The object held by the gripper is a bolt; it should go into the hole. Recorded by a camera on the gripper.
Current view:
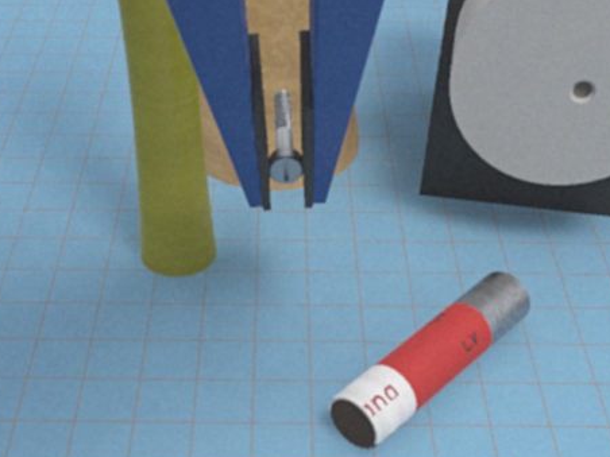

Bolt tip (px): [282, 96]
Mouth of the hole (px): [582, 91]
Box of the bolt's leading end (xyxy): [273, 89, 290, 104]
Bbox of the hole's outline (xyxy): [573, 83, 592, 100]
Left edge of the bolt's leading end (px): [273, 97]
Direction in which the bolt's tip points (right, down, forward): [-0.01, -0.78, 0.63]
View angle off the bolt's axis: 33°
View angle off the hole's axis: 28°
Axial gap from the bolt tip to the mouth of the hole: 9.0 mm
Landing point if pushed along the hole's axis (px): [291, 72]
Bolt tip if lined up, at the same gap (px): [584, 118]
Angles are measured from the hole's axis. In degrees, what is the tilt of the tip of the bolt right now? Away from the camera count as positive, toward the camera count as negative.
-4°
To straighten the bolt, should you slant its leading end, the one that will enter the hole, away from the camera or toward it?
away
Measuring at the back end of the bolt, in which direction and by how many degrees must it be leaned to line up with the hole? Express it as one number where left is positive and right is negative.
+12°
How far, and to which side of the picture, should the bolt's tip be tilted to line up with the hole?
12° to the right
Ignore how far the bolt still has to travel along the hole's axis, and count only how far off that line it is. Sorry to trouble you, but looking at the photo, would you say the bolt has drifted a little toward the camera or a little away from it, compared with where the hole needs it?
away
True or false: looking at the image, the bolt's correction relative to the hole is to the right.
True
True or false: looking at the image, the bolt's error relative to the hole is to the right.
False
